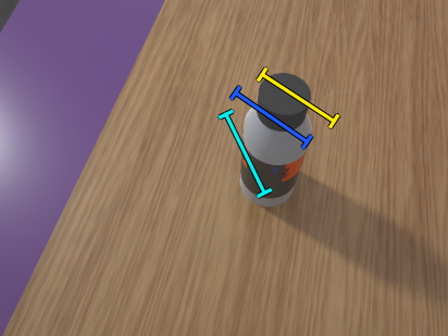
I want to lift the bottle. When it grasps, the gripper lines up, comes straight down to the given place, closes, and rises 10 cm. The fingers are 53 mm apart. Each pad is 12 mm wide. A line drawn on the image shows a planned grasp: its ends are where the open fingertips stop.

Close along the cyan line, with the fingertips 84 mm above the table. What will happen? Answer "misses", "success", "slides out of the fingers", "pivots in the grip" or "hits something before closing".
misses
